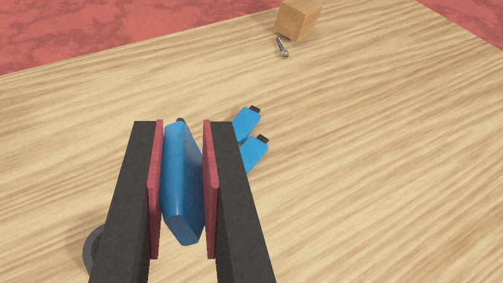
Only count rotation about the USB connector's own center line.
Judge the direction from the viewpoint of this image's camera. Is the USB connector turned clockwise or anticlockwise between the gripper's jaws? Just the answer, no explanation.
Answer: anticlockwise
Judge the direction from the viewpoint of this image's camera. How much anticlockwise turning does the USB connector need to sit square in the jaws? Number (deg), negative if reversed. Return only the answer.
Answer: -24
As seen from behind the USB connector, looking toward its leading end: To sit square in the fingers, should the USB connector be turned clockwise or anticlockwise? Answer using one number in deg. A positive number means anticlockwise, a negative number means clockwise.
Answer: -24
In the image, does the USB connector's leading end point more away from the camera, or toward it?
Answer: away
